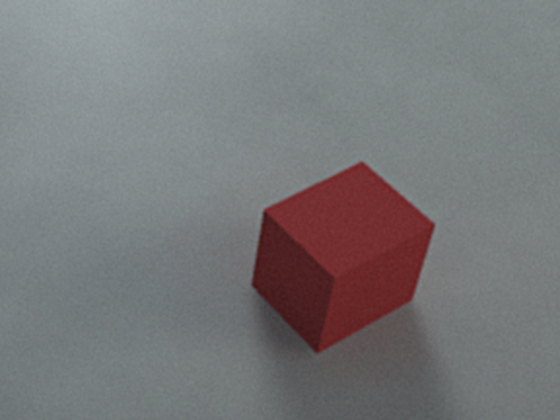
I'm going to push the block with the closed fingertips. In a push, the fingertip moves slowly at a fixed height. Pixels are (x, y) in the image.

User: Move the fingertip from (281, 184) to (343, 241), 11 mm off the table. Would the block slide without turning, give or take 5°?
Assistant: No
